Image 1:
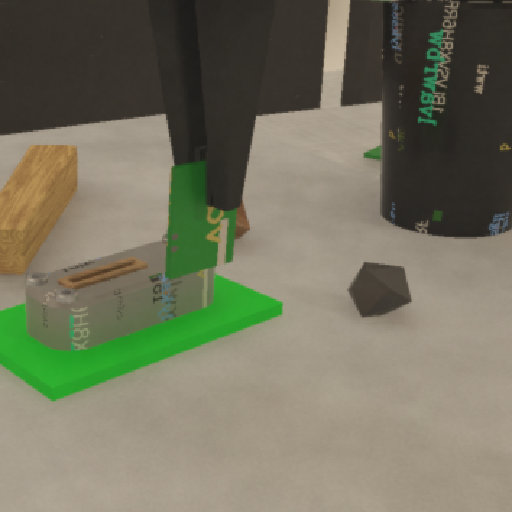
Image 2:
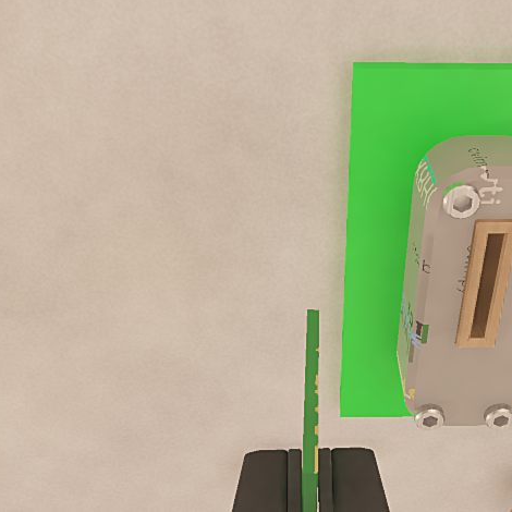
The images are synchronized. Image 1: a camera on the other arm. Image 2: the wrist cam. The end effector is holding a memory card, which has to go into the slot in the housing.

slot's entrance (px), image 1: (103, 270)
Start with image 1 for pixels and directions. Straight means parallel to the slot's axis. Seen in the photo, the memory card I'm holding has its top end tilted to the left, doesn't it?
No
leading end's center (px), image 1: (199, 269)
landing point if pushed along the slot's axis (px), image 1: (198, 297)
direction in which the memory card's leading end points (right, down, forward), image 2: [0.00, -0.52, 0.85]
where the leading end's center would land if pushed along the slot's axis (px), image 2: (312, 327)
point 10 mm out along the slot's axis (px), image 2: (501, 324)
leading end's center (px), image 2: (312, 358)
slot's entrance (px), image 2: (486, 290)
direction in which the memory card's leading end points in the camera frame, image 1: [0.00, 0.92, 0.40]
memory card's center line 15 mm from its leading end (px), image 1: (202, 219)
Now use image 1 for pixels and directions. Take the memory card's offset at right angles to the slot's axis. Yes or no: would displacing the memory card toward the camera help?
No
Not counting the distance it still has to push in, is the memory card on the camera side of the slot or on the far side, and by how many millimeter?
On the camera side, 20 mm.
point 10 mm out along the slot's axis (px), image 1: (103, 240)
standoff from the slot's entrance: 9 mm
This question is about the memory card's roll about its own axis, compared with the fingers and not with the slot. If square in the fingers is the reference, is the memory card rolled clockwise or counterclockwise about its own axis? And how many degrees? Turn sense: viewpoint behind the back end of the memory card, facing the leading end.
1.1° clockwise
